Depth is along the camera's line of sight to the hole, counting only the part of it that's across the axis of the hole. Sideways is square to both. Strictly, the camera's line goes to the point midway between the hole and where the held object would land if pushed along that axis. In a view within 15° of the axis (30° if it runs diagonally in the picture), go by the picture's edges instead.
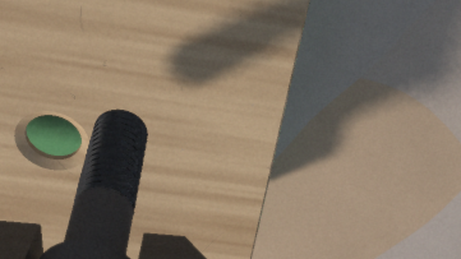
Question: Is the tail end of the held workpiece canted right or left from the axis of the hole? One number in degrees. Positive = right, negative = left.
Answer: -0.1

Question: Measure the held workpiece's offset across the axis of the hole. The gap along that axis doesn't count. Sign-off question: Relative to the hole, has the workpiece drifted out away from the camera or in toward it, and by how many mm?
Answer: In toward the camera, 15.5 mm

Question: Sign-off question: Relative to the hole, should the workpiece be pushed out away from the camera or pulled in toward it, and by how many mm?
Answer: Out away from the camera, 15.5 mm
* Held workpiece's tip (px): [121, 130]
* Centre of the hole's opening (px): [52, 141]
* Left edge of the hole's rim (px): [24, 133]
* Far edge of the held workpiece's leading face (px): [115, 149]
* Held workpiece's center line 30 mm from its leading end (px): [96, 243]
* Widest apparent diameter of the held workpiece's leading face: 54 px
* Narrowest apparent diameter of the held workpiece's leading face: 42 px
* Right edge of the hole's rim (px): [80, 149]
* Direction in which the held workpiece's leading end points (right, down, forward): [-0.03, -0.69, 0.73]
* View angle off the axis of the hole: 39.1 deg
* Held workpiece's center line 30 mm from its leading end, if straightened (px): [96, 243]
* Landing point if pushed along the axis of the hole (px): [128, 97]
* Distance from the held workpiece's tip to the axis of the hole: 19.4 mm
